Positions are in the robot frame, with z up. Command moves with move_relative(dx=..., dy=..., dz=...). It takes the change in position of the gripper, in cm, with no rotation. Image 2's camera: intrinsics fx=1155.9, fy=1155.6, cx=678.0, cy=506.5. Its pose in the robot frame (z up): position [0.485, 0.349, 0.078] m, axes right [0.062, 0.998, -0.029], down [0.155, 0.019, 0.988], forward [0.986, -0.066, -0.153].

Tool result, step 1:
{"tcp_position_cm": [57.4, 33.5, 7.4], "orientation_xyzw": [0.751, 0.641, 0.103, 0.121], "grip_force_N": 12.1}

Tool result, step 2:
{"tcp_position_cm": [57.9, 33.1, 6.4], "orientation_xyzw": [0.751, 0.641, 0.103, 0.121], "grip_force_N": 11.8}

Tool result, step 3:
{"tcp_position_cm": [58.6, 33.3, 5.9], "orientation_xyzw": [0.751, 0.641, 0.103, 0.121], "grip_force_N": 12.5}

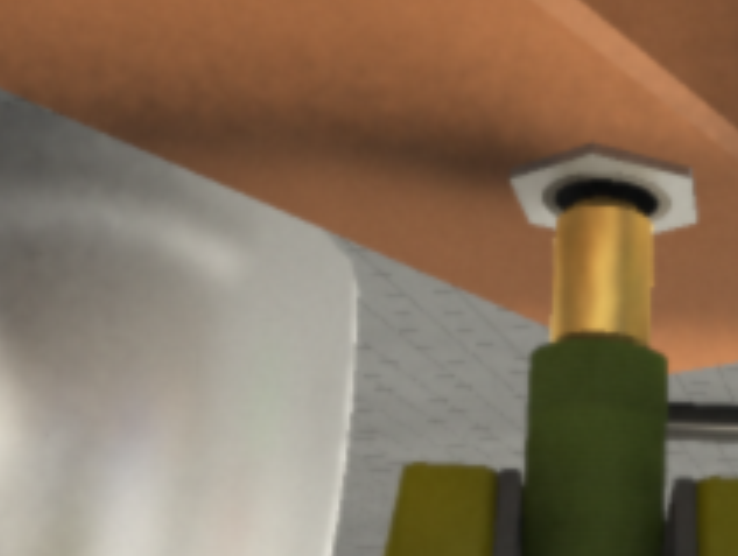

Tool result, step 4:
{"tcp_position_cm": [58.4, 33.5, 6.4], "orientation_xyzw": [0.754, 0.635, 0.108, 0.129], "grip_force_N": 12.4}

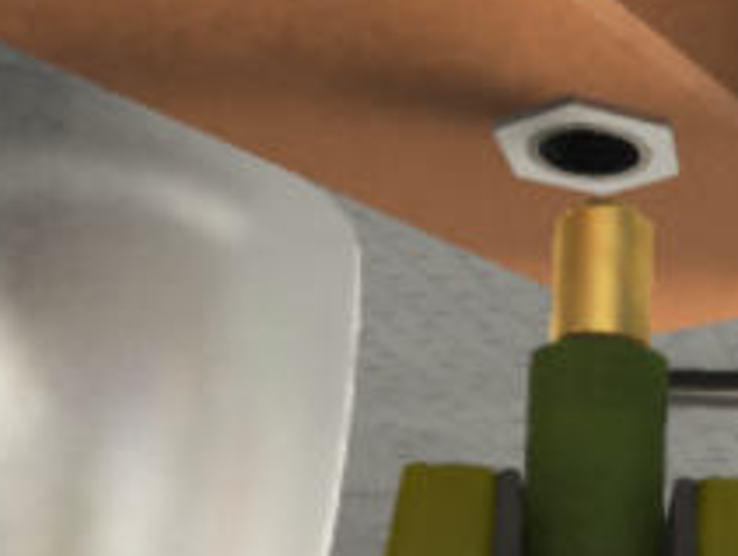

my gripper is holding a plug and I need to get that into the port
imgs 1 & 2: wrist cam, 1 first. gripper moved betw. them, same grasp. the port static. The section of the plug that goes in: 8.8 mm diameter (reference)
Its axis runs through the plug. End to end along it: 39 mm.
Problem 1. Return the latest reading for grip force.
12.4 N
